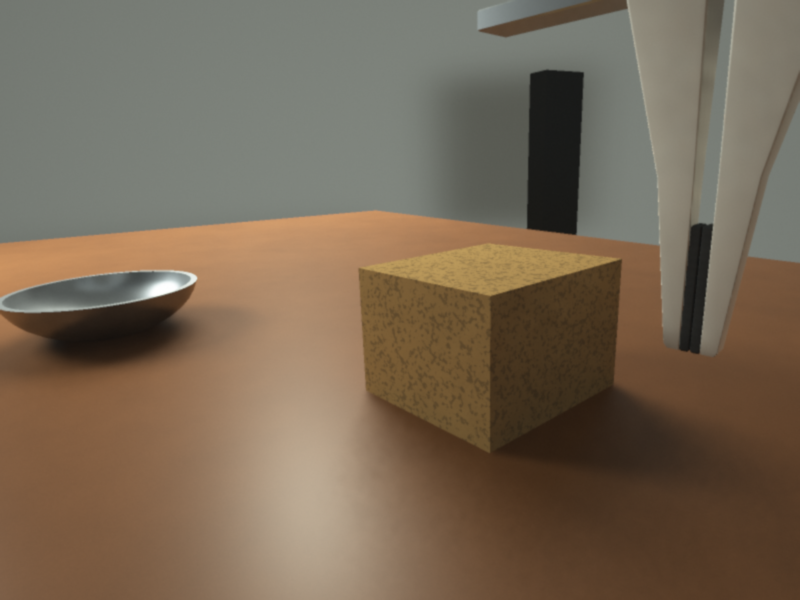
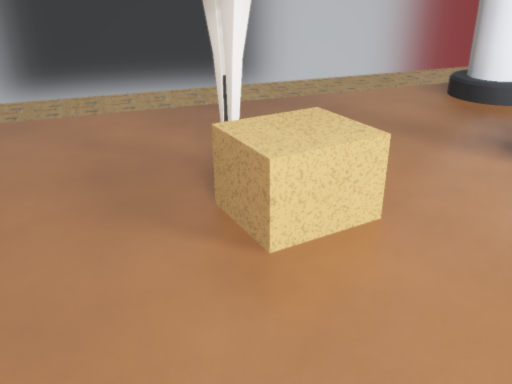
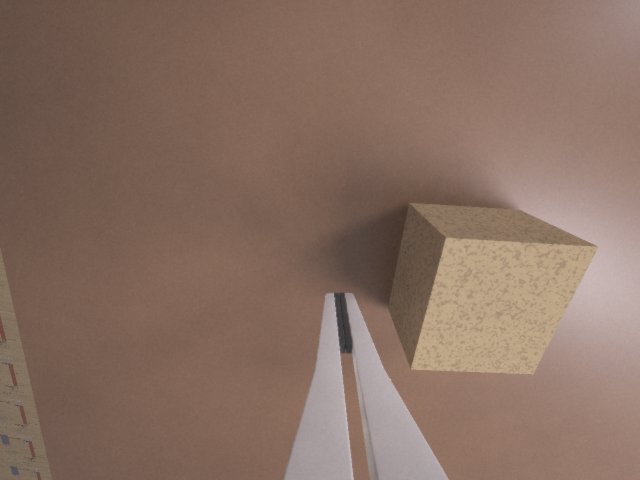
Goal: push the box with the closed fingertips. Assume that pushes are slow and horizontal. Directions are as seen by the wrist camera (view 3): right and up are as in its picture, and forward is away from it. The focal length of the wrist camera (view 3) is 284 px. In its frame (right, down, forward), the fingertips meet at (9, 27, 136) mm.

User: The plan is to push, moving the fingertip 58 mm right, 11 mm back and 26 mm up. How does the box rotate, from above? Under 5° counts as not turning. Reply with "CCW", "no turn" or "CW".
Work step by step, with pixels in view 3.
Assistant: The push goes from (339, 296) to (471, 242).
In view 3, it goes mostly right.
The center of mass is at (468, 284). Projected to the push's height, it's at (474, 292).
The push's line passes above the center of mass.
Pushing right, above the center of mass, turns it clockwise.
Answer: CW

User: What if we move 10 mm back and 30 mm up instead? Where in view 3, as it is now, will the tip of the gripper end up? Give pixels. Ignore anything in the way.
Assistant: (340, 233)

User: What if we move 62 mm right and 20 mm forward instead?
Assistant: (448, 289)

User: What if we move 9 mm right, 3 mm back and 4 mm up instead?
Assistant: (359, 289)
